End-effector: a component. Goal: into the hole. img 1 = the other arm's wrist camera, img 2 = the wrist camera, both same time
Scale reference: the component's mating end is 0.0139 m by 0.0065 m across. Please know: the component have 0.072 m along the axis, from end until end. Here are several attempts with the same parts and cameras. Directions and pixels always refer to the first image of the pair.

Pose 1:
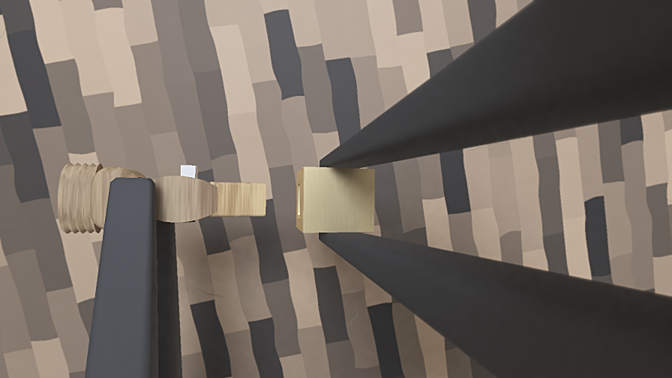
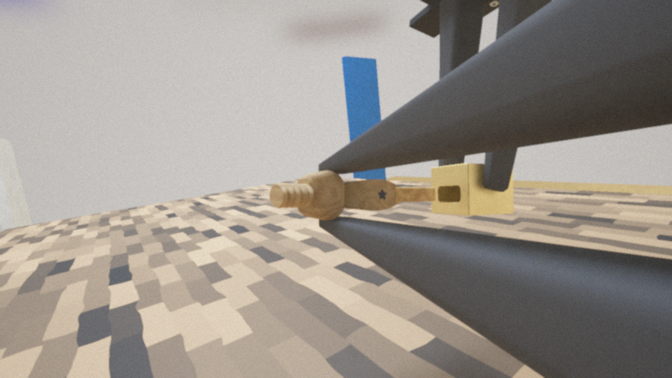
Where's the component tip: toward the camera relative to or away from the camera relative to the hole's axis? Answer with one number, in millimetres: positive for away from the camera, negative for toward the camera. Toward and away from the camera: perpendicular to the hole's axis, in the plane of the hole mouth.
0.0
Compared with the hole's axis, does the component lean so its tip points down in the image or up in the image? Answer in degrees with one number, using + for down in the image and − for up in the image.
0.0
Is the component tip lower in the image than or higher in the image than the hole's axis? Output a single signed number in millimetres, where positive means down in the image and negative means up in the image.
0.0
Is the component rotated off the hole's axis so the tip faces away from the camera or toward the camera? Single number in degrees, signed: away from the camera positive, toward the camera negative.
0.0
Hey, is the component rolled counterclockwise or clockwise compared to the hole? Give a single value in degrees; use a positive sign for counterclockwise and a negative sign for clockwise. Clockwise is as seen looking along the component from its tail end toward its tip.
0.0

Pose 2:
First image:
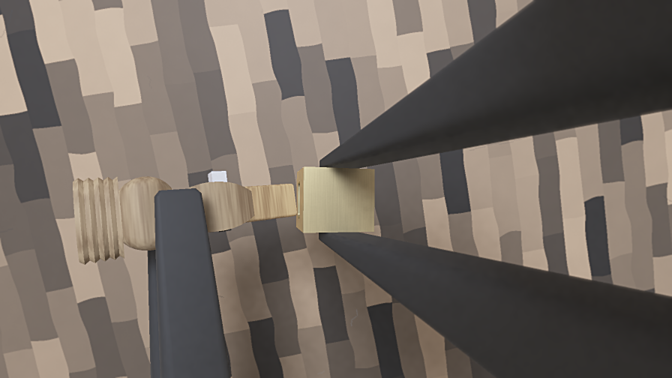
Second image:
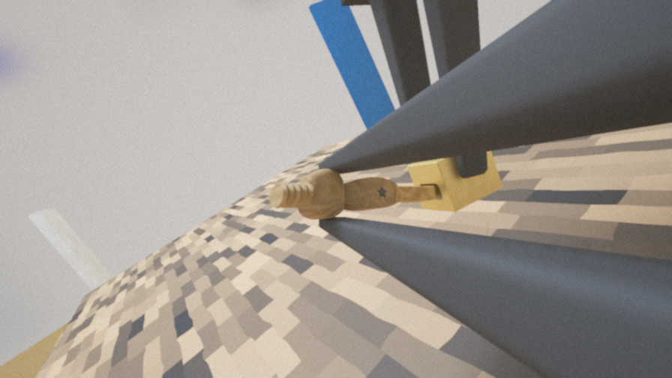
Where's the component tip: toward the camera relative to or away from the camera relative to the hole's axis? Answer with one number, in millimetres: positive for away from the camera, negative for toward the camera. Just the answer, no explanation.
+0.1
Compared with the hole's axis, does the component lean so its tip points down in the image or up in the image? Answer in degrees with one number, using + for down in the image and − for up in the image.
-5.5
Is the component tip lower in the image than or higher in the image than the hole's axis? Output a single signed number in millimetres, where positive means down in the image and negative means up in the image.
+0.1
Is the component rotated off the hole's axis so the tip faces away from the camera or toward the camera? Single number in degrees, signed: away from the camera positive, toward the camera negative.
+22.3
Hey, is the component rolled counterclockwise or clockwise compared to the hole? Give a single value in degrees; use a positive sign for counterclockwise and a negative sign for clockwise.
+6.1

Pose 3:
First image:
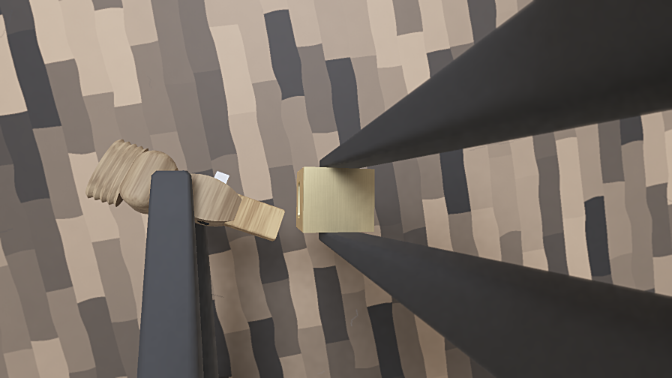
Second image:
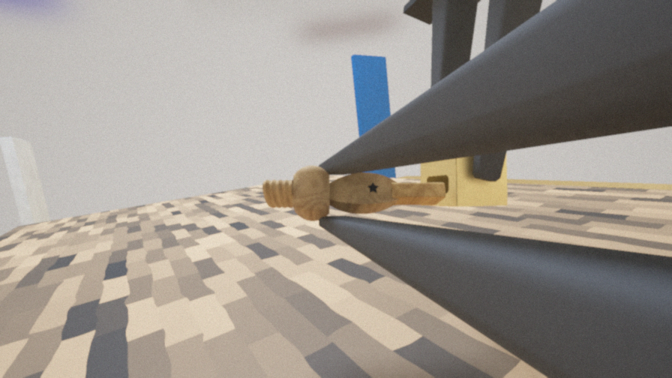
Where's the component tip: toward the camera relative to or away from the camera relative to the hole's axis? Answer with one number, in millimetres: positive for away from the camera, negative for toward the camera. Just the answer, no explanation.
+5.0
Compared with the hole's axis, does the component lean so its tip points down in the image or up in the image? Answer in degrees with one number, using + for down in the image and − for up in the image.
+19.3
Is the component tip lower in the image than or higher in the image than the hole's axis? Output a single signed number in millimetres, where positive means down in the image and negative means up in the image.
+11.3
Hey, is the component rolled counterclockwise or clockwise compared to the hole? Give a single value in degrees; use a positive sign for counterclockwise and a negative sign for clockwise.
+16.2

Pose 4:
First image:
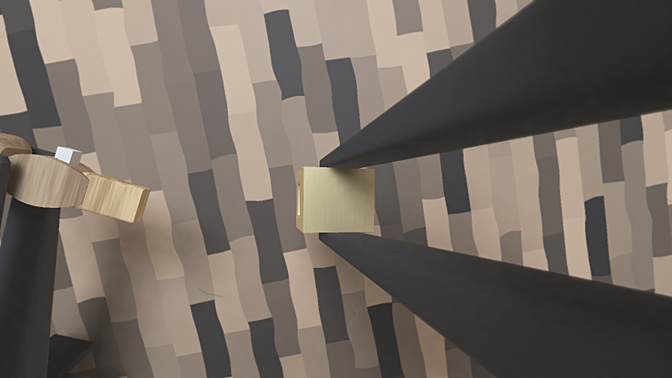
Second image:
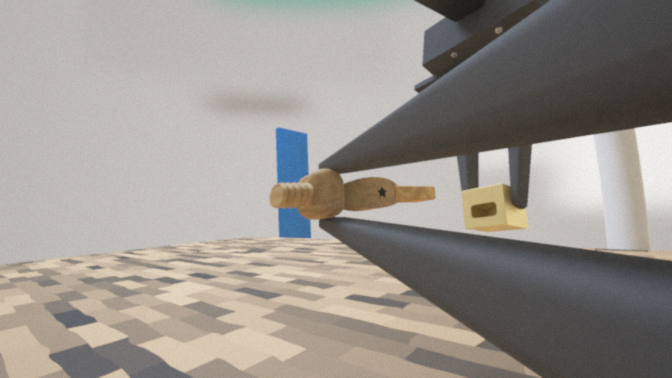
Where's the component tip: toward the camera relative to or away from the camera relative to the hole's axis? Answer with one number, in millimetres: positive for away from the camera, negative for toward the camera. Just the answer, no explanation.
-0.2
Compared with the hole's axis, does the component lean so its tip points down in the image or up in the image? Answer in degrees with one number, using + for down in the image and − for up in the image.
+16.1
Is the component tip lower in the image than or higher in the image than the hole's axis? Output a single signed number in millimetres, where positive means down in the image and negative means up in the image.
+2.7
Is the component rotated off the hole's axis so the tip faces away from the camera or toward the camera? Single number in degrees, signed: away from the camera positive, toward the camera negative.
-5.9
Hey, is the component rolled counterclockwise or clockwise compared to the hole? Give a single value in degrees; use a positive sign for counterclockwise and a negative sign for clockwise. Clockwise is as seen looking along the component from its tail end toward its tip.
-4.1

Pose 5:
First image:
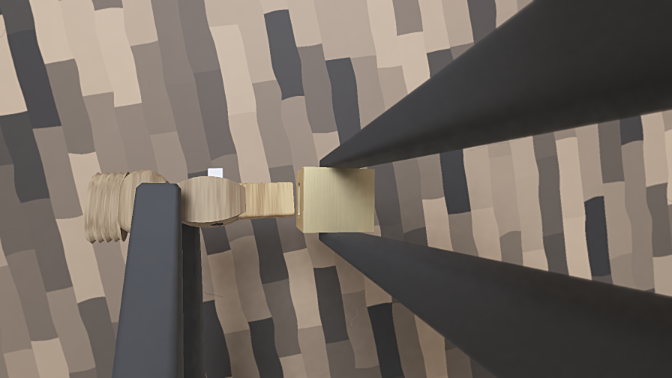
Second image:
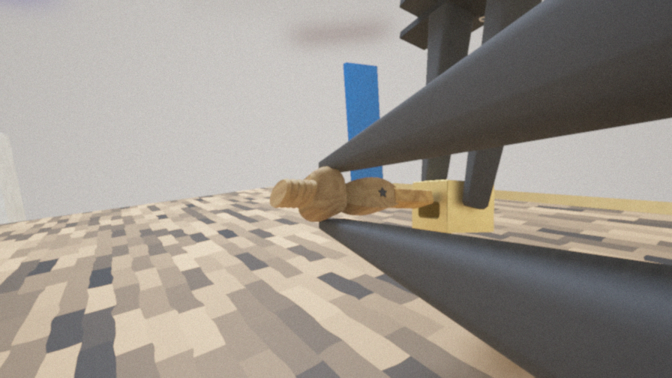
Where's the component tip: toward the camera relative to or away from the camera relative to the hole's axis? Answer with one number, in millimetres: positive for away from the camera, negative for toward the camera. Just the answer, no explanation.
-4.9
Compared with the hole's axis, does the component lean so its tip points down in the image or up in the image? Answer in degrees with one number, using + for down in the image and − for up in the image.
-2.7
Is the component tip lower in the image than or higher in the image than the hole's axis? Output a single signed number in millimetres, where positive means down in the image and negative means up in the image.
-0.2
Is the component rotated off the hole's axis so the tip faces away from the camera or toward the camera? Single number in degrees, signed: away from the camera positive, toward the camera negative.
+0.6
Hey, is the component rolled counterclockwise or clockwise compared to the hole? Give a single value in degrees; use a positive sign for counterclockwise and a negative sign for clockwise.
+14.1

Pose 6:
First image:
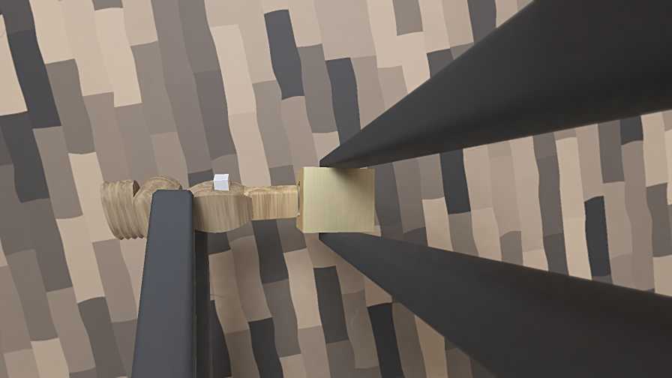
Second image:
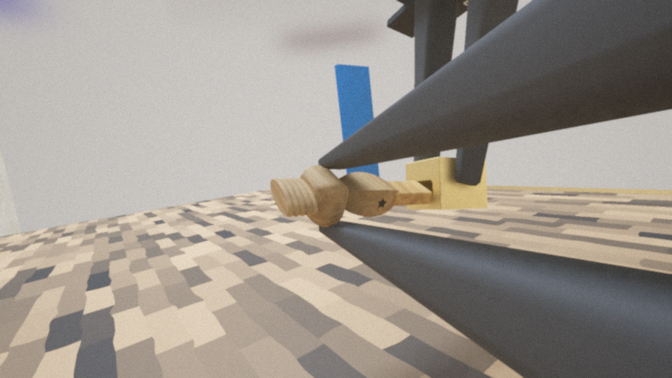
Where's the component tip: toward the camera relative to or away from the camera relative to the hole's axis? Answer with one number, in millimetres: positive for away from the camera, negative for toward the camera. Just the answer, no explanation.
+1.5
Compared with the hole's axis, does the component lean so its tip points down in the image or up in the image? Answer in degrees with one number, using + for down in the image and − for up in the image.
-3.7
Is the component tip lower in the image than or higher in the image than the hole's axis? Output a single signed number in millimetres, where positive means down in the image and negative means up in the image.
+0.6
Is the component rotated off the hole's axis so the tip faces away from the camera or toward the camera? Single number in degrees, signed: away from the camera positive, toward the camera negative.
-1.1
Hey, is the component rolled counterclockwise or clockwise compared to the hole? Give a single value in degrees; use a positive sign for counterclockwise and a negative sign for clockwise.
-29.9
